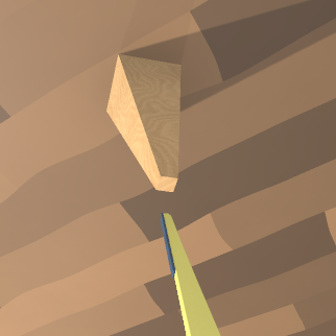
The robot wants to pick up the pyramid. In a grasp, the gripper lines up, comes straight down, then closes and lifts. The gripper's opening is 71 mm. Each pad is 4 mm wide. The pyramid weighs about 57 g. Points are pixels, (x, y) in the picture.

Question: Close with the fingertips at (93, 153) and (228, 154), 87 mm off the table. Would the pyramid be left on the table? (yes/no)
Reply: no
